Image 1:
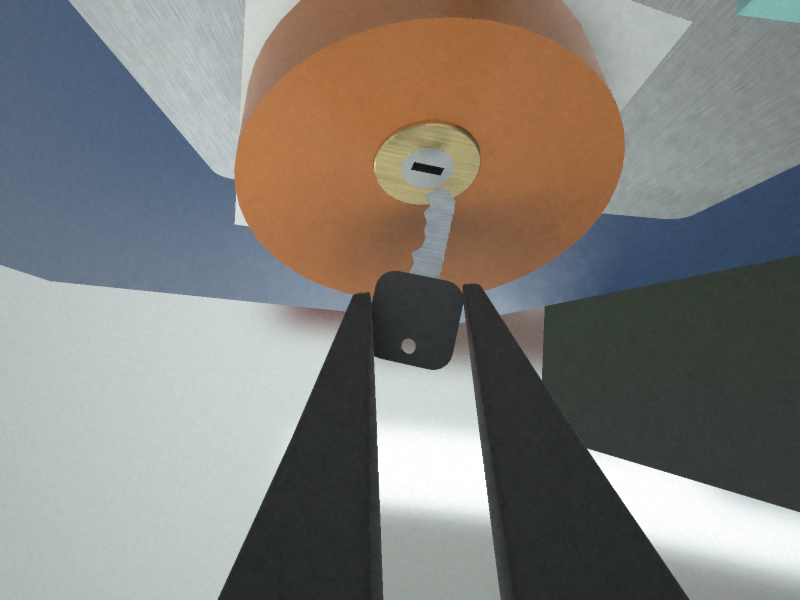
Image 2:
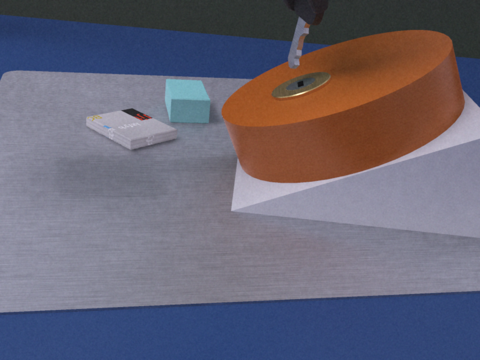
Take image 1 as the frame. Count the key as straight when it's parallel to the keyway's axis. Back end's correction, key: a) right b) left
a

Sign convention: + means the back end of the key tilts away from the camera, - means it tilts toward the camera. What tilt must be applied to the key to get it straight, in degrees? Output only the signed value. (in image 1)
-27

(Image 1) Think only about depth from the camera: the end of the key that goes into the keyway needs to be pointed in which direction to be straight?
Away from the camera

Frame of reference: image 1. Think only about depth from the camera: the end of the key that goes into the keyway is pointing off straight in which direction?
Toward the camera

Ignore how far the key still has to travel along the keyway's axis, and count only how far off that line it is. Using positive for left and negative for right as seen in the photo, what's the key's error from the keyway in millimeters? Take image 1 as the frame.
-3.2 mm

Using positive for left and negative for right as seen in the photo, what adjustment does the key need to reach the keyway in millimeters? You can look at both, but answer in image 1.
+3.2 mm

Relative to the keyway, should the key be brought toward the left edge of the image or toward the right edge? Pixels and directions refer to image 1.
It should be brought toward the left edge.
